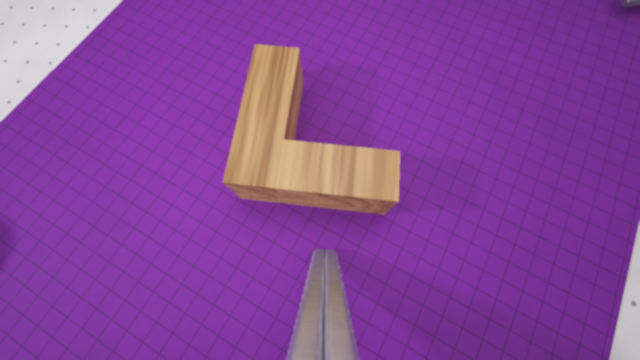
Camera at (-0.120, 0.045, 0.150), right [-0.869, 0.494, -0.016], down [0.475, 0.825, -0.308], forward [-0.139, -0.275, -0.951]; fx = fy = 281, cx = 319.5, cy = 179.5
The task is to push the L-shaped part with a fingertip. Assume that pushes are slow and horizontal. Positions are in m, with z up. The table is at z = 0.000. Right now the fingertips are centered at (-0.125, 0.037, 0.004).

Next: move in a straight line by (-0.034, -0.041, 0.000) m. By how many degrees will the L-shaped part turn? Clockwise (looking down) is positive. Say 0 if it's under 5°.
-25

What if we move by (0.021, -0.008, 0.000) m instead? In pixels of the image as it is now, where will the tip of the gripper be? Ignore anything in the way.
(280, 259)

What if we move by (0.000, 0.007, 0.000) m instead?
(331, 264)
